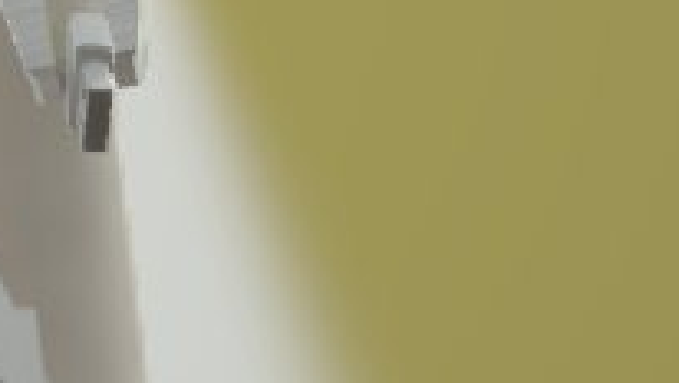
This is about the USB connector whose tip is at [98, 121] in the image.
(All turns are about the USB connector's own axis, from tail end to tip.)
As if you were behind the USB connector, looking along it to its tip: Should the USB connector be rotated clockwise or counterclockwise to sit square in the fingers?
Clockwise
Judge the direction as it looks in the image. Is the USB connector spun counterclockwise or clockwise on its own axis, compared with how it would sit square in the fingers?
Clockwise
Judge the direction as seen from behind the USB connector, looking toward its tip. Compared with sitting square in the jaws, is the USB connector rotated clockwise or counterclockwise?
Counterclockwise
